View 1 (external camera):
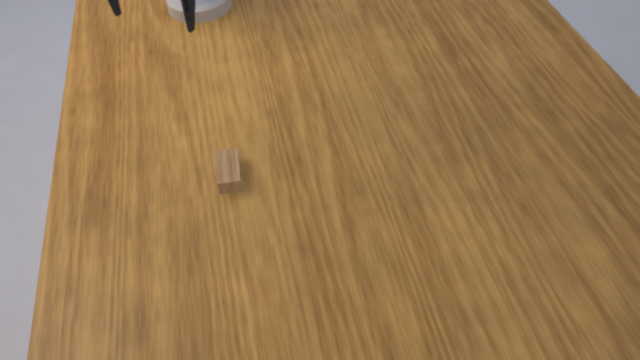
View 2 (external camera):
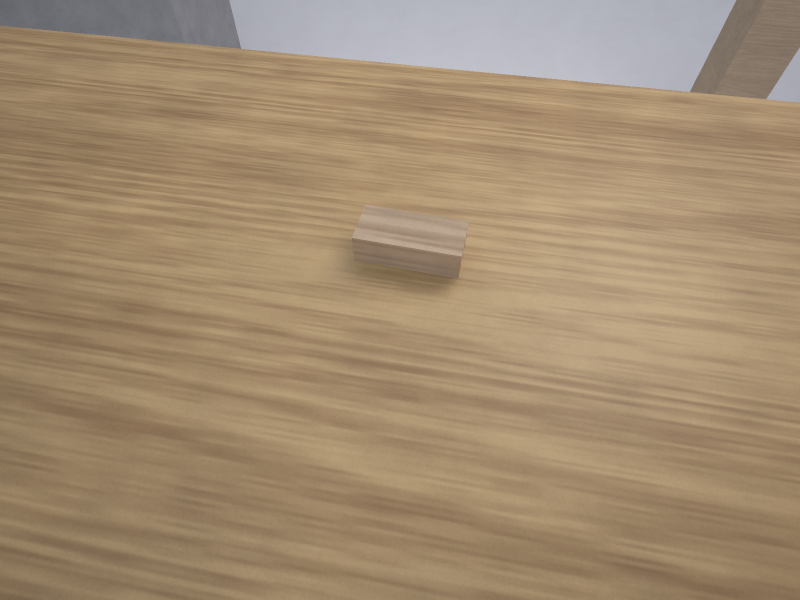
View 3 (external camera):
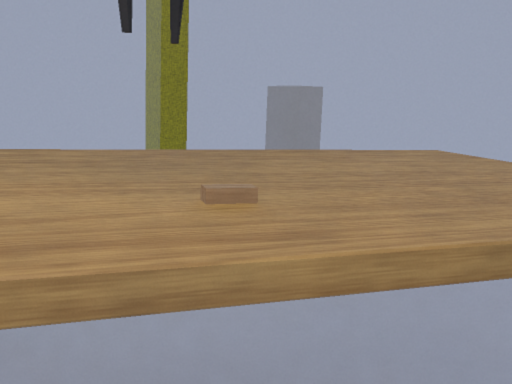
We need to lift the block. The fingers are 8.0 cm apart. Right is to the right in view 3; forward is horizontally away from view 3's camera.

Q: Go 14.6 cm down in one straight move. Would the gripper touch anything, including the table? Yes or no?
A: Yes
